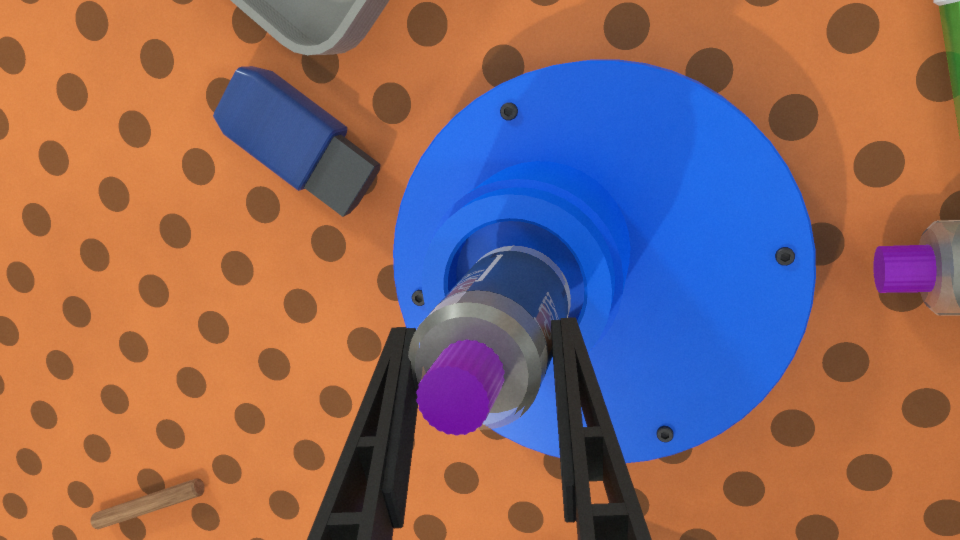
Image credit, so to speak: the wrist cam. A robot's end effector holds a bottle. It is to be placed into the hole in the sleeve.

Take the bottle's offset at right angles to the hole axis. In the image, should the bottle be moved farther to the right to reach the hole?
No
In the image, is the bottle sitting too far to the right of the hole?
Yes
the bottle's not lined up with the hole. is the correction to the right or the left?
to the left
